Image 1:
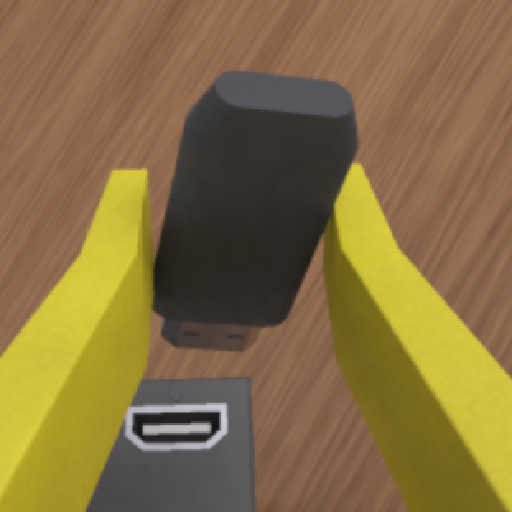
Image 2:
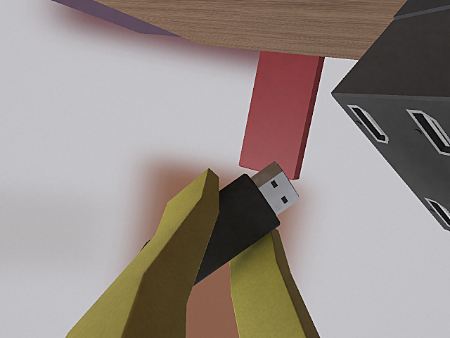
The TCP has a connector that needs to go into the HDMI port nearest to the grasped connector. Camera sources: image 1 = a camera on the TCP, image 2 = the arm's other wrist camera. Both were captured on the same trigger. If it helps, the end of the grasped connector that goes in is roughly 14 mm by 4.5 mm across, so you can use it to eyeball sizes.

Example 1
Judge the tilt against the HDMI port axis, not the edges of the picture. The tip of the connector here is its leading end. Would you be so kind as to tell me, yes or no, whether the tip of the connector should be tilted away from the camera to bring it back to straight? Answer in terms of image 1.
Yes

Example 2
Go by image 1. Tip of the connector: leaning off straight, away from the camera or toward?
Toward

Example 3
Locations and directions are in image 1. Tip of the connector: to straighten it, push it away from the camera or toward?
Away

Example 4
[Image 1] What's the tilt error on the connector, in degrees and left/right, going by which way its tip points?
13° left

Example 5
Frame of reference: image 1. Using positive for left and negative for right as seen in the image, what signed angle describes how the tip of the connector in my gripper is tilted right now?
13°

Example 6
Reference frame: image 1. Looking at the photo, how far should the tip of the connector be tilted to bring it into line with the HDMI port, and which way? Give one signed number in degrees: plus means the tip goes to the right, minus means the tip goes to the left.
13°

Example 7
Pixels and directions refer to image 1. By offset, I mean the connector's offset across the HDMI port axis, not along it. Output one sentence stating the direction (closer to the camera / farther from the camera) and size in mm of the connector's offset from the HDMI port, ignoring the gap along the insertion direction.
The connector is 3.0 mm farther from the camera.

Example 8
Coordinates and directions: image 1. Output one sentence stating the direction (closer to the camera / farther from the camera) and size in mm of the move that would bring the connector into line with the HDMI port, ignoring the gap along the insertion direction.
Move it 3.0 mm closer to the camera.

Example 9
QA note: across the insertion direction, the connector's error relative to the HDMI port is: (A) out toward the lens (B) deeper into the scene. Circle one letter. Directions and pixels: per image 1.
B

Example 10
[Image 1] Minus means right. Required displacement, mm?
7.0 mm

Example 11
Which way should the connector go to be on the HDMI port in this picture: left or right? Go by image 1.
left

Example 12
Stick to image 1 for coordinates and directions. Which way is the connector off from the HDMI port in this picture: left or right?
right
